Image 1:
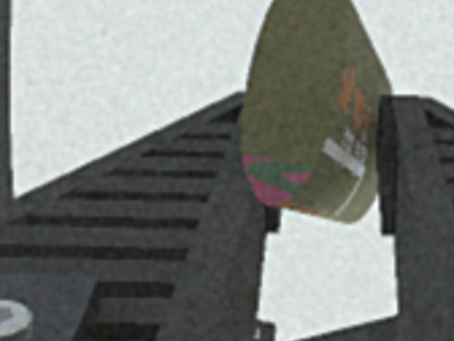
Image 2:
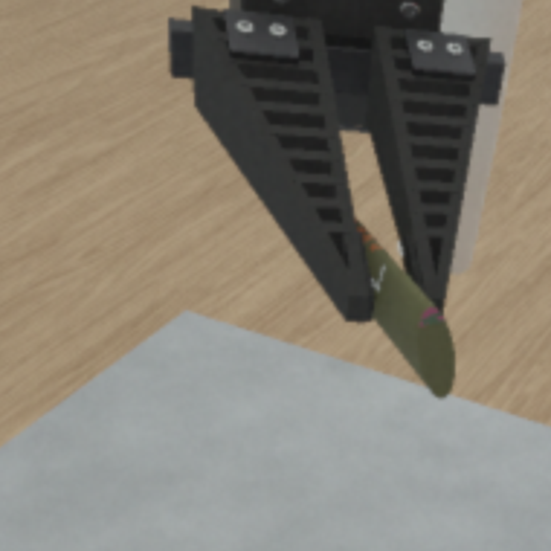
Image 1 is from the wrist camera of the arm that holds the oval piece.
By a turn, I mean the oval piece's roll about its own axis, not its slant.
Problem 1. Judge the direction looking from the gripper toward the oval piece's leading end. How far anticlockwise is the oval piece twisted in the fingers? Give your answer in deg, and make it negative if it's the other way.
-10
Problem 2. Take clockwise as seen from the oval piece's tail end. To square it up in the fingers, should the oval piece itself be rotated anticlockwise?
Yes
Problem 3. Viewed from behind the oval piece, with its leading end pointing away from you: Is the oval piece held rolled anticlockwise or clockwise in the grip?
Clockwise
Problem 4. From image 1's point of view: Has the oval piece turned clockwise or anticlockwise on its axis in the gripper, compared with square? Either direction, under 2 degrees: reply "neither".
Clockwise
